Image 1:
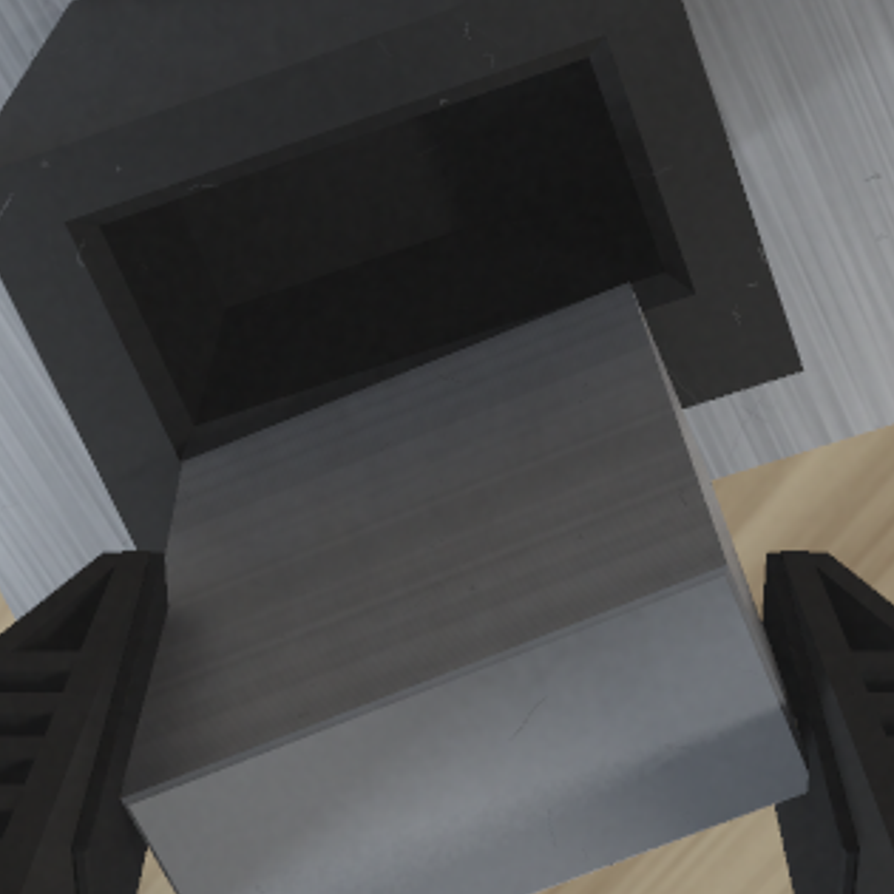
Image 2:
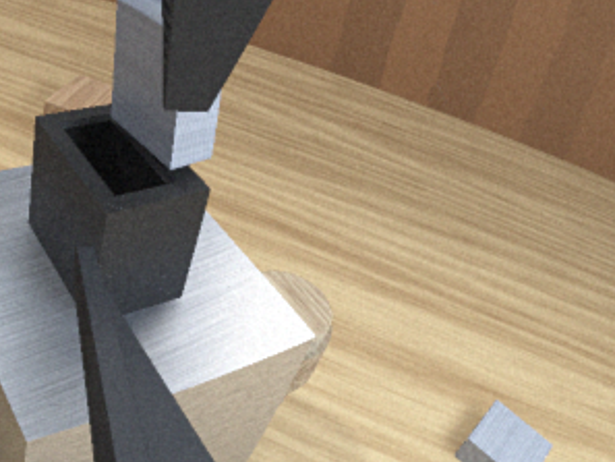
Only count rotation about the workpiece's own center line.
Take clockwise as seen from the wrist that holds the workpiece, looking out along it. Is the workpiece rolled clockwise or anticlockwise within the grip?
Anticlockwise
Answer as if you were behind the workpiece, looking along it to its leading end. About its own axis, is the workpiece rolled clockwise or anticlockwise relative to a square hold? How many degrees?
23 deg anticlockwise
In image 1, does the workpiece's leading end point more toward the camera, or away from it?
Away
